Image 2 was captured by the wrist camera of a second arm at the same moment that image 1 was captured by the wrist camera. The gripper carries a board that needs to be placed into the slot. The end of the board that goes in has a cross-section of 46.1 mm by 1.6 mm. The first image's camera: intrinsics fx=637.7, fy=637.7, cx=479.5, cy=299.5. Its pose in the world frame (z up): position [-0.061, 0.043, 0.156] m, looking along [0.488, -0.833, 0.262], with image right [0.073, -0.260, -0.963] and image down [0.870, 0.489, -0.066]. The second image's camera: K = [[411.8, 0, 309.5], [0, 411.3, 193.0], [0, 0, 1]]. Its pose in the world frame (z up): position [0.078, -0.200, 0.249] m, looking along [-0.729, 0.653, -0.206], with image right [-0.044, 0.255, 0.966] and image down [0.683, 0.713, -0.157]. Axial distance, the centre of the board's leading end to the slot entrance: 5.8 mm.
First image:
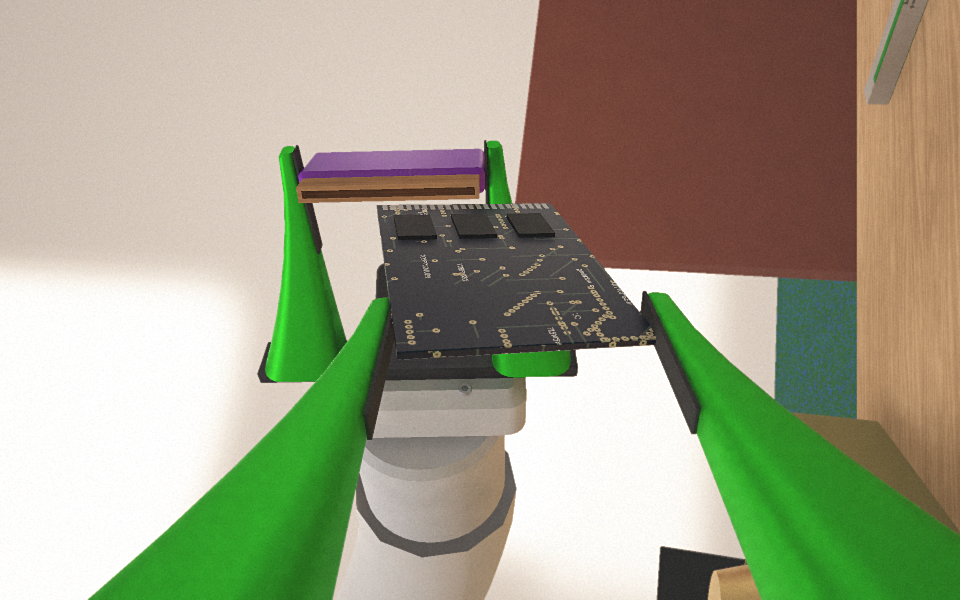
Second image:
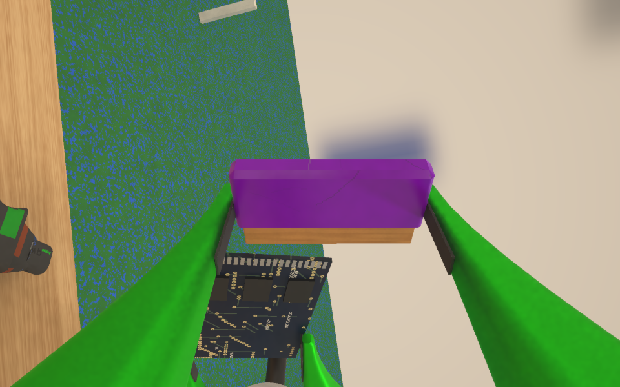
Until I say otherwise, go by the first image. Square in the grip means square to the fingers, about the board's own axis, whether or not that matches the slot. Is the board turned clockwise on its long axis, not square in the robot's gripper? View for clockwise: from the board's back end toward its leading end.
yes
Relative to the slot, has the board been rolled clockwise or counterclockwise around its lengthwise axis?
clockwise
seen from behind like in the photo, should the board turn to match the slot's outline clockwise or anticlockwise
anticlockwise
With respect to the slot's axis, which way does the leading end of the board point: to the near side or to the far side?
far side
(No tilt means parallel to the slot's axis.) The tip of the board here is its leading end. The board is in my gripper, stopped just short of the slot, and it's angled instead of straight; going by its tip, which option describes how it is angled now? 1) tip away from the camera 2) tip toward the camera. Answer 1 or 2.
1
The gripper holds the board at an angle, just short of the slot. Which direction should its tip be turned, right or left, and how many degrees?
Right, 11 degrees
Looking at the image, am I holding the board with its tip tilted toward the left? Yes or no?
Yes
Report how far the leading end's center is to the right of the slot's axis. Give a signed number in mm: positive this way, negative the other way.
20.8
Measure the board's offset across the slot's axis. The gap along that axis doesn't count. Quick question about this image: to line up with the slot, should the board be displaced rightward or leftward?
It should be displaced leftward.
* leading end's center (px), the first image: (465, 206)
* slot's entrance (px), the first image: (388, 192)
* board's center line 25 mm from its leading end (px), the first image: (484, 244)
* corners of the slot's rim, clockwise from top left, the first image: (301, 191), (474, 187), (474, 194), (302, 198)
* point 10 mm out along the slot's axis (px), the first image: (382, 206)
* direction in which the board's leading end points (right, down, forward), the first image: [-0.19, -0.47, 0.86]
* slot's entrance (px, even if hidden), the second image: (328, 237)
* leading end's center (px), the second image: (259, 255)
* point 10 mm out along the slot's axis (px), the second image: (327, 258)
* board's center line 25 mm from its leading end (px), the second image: (251, 299)
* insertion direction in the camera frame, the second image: [0.00, -0.73, -0.68]
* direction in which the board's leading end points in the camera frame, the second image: [0.19, -0.71, -0.67]
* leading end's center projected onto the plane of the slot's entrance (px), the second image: (257, 243)
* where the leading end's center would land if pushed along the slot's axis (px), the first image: (466, 198)
